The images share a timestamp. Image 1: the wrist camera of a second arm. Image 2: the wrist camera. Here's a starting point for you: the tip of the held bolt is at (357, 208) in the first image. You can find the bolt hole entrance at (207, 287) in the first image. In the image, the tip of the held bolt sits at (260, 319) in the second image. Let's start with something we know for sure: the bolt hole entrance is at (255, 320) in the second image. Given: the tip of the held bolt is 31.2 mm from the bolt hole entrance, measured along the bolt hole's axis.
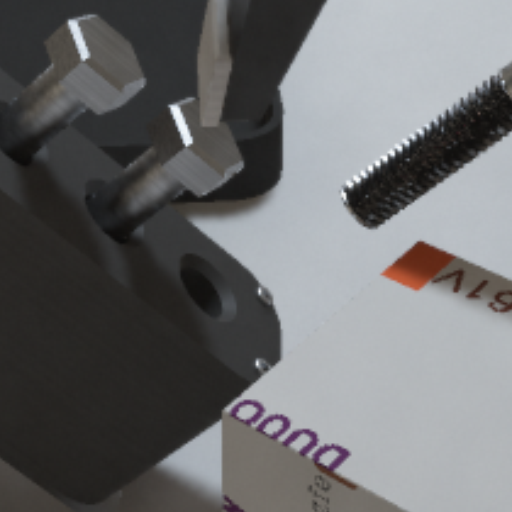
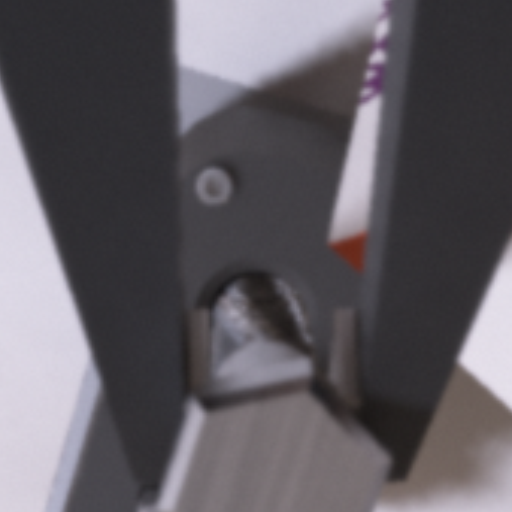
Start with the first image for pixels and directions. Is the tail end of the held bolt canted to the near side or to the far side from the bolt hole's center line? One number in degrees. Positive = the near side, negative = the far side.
-0.8

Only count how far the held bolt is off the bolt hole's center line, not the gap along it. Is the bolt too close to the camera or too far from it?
Too far

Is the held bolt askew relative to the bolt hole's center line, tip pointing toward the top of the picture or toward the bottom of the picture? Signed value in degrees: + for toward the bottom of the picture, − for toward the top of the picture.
-0.8

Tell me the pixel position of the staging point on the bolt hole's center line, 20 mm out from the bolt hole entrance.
(286, 228)

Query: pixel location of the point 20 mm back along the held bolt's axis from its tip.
(446, 144)

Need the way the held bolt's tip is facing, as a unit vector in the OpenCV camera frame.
[-0.66, 0.57, 0.49]

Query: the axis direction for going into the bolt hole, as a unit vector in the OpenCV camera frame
[-0.65, 0.57, 0.50]

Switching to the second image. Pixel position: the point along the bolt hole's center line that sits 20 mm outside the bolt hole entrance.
(258, 358)

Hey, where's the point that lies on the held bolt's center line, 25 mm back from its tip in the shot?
(264, 370)

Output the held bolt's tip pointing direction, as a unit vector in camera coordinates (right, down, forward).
[0.00, -0.28, 0.96]

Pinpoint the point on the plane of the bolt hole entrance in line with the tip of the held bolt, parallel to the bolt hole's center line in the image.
(255, 264)

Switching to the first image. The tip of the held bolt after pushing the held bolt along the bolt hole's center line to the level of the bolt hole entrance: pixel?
(233, 300)

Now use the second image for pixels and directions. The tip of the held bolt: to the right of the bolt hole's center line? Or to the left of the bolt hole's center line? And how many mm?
0.1 mm left
